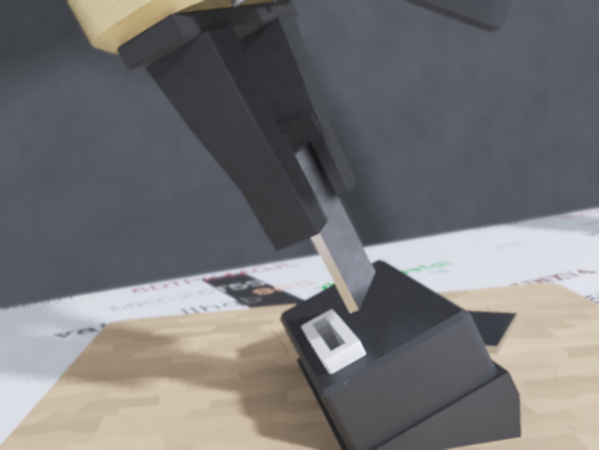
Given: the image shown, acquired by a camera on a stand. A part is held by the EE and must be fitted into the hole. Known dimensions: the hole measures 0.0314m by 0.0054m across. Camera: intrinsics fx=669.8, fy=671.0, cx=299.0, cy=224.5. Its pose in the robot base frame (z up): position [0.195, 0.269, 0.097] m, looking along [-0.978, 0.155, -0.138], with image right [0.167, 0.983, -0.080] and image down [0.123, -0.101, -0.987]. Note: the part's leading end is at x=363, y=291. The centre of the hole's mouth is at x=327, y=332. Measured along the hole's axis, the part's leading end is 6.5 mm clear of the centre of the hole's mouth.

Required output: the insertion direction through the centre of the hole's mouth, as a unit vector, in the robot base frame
[0.00, 0.39, -0.92]
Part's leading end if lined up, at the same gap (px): x=318, y=315
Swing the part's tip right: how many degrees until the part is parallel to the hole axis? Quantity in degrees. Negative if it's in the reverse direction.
0
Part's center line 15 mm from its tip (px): x=343, y=252
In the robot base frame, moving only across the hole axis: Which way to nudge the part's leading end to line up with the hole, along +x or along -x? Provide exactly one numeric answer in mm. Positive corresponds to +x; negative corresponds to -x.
-0.5
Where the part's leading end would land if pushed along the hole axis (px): x=372, y=308
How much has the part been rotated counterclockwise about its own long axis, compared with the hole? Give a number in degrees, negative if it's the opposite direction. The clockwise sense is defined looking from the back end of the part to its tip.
-29
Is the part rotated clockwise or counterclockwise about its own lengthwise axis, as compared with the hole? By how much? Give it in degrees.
29 degrees clockwise
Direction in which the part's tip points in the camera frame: [0.45, 0.87, 0.19]
